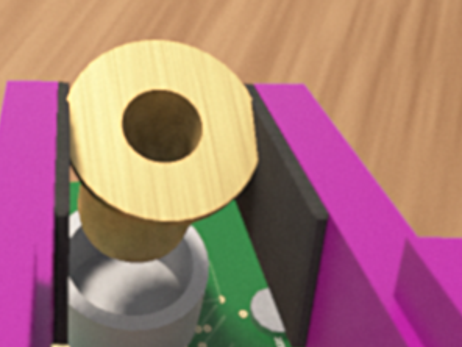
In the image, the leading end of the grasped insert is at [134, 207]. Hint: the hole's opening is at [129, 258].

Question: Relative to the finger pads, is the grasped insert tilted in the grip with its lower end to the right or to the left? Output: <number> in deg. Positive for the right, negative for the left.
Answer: -1.4

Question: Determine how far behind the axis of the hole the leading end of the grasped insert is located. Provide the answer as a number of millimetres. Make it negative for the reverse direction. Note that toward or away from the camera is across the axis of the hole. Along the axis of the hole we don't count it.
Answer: 1

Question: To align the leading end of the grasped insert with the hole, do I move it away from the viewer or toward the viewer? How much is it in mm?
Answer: 1 mm toward

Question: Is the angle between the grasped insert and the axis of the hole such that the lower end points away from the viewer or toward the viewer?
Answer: Away

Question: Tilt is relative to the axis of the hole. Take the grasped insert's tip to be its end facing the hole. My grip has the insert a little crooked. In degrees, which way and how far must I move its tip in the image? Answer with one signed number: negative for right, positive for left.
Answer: -4.3°
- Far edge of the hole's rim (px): [134, 209]
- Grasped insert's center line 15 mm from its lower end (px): [147, 168]
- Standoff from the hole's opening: 11 mm
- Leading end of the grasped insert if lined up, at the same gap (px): [134, 213]
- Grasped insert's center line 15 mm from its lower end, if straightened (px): [142, 134]
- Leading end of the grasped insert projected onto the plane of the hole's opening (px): [129, 252]
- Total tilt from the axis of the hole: 20.2 degrees
